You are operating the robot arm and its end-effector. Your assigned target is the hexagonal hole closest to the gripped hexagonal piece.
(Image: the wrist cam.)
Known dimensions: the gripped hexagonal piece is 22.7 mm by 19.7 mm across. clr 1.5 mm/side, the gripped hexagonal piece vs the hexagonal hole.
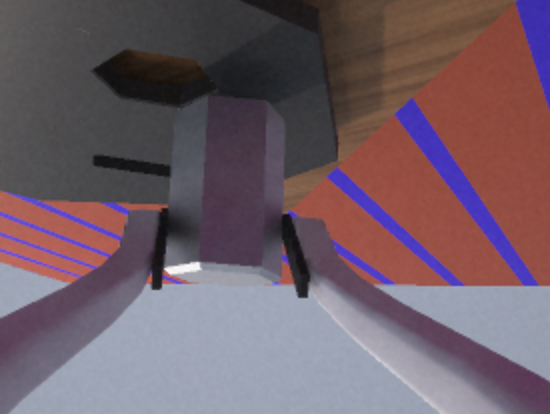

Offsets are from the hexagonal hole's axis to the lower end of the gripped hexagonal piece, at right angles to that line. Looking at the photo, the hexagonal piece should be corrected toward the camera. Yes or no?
Yes
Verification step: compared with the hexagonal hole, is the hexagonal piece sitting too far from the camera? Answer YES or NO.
YES
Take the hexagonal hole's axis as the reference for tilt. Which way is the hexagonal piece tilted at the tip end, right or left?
Left
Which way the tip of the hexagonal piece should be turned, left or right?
It should be turned to the right.
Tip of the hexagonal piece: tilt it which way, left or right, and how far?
3° to the right
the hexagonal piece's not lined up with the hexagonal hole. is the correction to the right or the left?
to the left
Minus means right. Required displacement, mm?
16 mm
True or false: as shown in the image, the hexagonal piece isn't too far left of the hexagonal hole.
True
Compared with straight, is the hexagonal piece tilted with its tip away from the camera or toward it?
It's tilted with its tip toward the camera.
